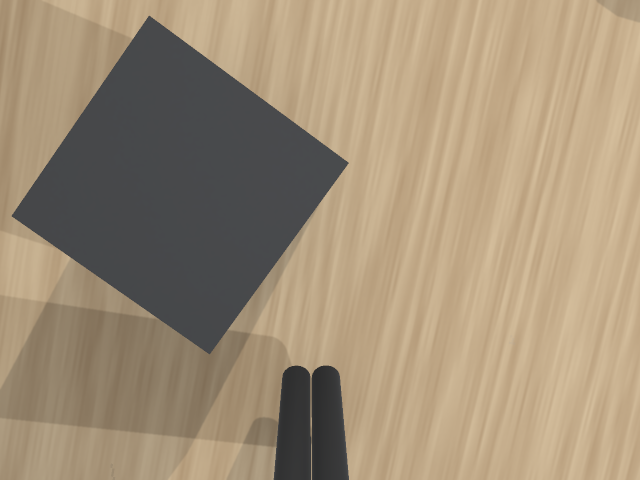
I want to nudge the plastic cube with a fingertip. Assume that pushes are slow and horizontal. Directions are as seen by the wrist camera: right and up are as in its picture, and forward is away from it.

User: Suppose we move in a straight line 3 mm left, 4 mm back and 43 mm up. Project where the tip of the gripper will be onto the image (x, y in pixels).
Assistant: (293, 185)

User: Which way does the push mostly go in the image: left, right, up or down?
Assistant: up

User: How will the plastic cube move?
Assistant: It slides, and turns counterclockwise by about 30° (seen from above).
